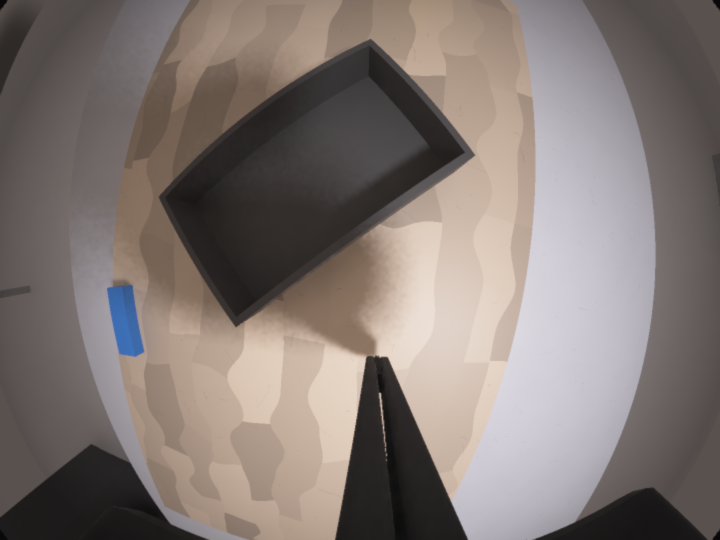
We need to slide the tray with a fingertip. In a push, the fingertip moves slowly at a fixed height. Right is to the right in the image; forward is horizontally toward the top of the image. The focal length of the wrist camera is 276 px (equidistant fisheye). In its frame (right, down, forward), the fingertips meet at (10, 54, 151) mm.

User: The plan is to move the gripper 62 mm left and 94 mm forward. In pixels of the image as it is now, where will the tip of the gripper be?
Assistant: (266, 198)

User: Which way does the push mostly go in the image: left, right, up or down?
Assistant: up

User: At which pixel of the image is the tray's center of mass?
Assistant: (308, 177)

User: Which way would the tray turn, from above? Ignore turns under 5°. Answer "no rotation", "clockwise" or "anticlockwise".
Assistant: clockwise

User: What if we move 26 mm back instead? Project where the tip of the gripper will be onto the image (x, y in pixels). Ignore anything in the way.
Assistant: (375, 401)

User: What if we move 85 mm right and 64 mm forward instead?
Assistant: (519, 253)

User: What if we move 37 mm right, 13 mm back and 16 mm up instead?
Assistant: (444, 394)

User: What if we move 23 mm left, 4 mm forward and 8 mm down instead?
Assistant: (337, 352)
